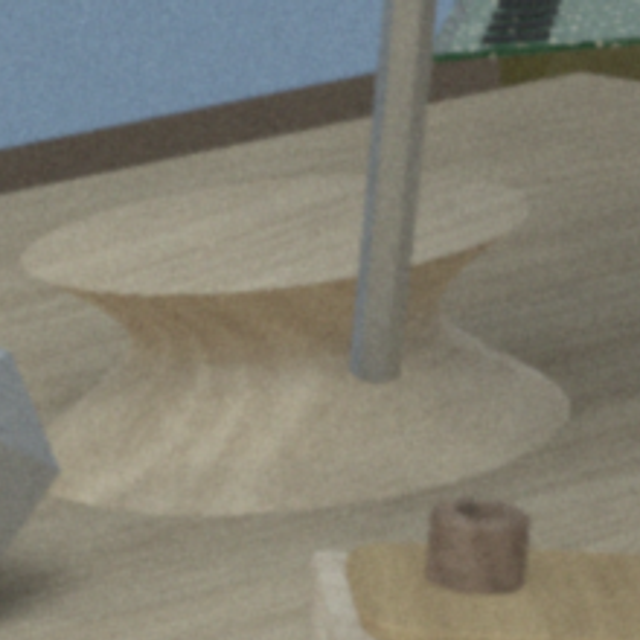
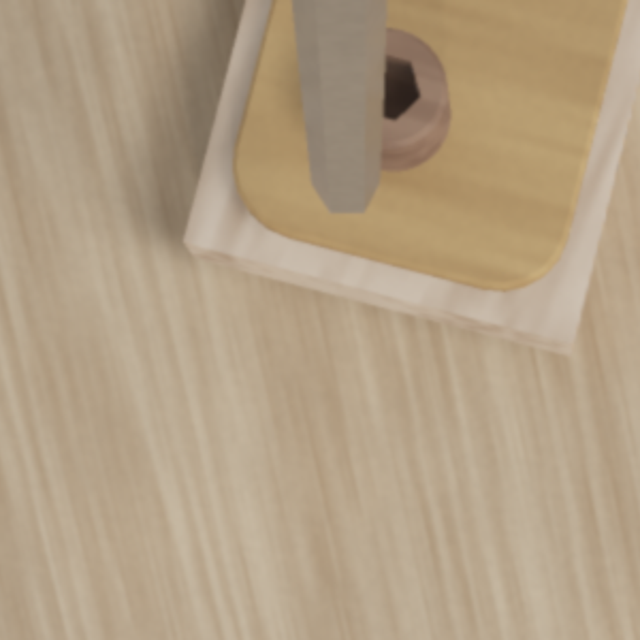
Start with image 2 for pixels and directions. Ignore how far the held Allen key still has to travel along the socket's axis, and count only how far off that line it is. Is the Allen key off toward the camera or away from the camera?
toward the camera
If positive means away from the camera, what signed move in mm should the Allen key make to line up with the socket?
+9.7 mm
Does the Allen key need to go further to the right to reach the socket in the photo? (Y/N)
Y
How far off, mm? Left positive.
4.6 mm
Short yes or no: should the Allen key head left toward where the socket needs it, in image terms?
No
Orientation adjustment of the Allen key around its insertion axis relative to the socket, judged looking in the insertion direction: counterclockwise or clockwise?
clockwise
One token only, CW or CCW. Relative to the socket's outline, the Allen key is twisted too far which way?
CCW
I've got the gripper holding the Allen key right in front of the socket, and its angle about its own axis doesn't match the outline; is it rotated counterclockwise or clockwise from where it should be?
It's rotated 17° counterclockwise from where it should be.
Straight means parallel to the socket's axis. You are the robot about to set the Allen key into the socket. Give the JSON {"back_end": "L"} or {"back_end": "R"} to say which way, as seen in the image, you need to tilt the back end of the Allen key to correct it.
{"back_end": "L"}
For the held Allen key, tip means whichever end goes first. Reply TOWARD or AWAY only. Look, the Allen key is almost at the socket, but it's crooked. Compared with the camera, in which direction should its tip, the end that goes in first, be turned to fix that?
TOWARD
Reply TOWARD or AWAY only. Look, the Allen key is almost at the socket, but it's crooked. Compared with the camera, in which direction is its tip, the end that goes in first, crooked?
AWAY
